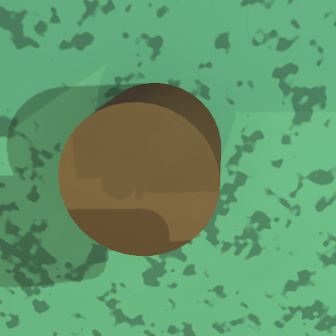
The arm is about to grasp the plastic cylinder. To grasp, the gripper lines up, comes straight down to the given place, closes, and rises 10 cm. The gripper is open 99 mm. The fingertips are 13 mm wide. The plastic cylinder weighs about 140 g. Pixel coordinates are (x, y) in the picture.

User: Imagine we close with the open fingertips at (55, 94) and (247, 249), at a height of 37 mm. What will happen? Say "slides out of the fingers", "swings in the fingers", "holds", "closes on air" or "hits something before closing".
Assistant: holds
